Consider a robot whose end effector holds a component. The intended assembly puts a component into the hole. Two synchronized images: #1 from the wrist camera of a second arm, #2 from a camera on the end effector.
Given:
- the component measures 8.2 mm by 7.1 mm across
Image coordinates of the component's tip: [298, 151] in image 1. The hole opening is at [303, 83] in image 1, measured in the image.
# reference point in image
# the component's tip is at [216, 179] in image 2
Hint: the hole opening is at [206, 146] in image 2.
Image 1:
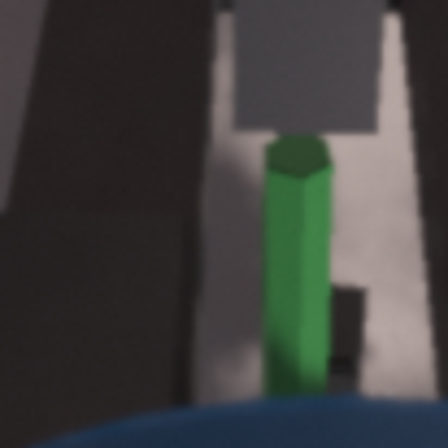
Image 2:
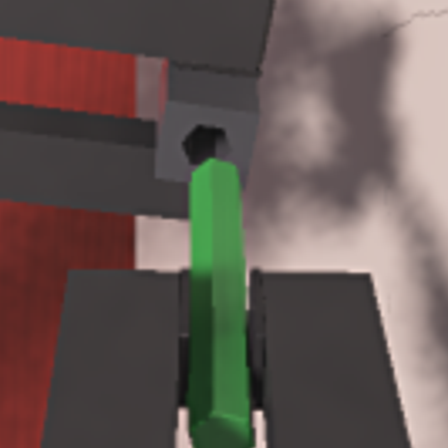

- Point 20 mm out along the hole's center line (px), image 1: [298, 227]
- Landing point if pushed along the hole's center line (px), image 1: [300, 74]

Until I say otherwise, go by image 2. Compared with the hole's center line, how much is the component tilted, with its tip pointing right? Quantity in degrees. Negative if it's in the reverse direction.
0
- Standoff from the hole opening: 10.5 mm
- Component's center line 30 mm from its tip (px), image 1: [294, 349]
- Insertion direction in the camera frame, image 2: [-0.02, -0.54, 0.84]
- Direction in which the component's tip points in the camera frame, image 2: [-0.02, -0.53, 0.85]

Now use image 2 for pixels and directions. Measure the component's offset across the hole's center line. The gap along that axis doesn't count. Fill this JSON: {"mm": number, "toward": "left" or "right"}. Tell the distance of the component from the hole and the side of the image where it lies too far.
{"mm": 1.4, "toward": "right"}

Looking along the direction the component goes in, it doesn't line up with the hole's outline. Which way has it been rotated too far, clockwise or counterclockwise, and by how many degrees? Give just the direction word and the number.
clockwise 9

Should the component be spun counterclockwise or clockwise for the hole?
Counterclockwise
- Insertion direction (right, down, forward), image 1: [0.02, -0.85, -0.52]

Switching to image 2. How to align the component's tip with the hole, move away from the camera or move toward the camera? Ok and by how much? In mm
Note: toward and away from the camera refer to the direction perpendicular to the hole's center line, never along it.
Toward, 0.6 mm
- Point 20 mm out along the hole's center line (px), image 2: [208, 207]
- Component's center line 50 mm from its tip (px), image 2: [220, 372]
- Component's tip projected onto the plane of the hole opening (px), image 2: [215, 149]
